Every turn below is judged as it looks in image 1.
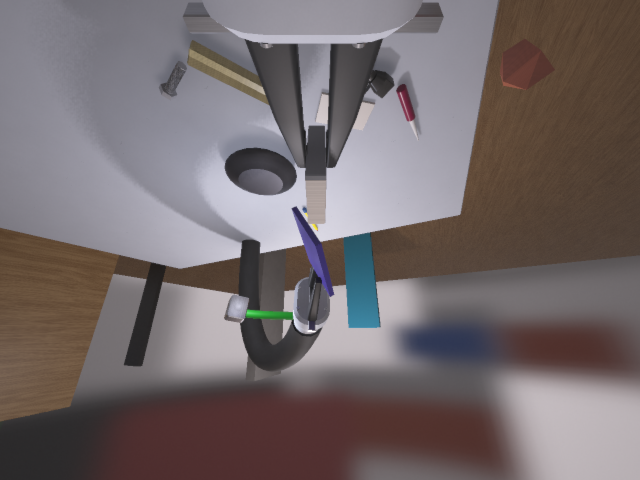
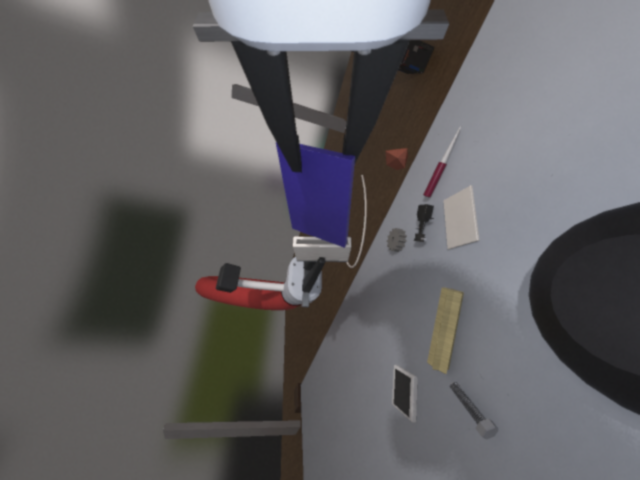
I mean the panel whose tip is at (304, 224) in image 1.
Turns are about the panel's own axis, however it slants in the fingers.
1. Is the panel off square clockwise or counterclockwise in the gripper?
counterclockwise

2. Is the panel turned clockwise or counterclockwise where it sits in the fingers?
counterclockwise
